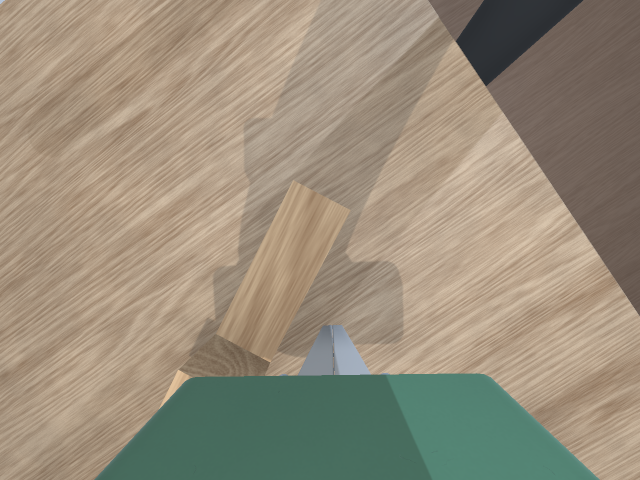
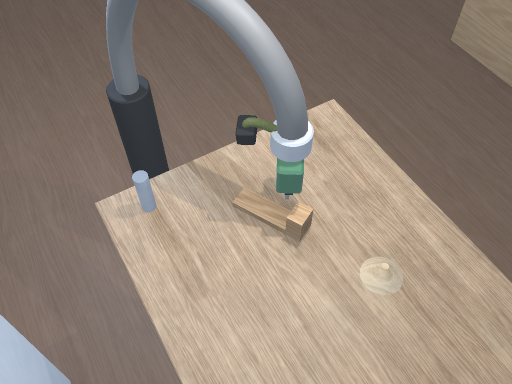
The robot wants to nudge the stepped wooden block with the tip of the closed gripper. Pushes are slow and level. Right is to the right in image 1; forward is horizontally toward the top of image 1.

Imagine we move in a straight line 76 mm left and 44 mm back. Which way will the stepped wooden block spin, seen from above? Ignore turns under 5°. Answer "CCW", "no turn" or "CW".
CW

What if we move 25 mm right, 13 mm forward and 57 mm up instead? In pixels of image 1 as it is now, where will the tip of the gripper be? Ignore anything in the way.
[395, 358]

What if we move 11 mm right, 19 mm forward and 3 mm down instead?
[349, 299]
